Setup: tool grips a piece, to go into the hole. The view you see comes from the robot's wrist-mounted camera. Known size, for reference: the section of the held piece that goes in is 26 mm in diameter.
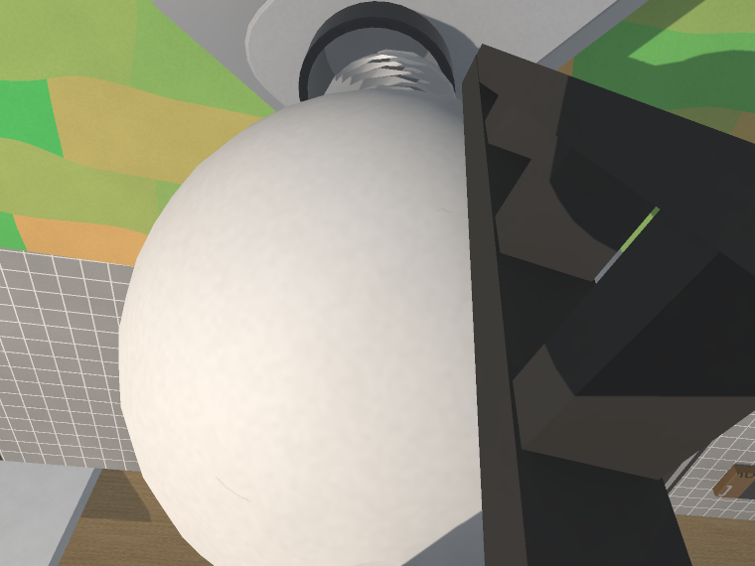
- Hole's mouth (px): (377, 96)
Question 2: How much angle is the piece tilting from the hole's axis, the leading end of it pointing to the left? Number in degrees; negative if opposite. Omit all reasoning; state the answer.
1
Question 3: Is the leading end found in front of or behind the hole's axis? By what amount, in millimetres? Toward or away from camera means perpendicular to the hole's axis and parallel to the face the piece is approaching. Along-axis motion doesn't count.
0.1 mm behind
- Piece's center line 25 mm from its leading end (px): (390, 182)
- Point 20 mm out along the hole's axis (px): (371, 147)
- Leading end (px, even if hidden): (391, 116)
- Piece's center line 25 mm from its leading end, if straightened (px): (386, 192)
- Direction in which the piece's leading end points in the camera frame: [-0.04, -0.53, 0.85]
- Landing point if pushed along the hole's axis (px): (393, 98)
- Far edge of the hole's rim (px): (372, 155)
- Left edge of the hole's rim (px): (307, 88)
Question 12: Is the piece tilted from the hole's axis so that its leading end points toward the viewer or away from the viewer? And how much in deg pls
4 degrees away
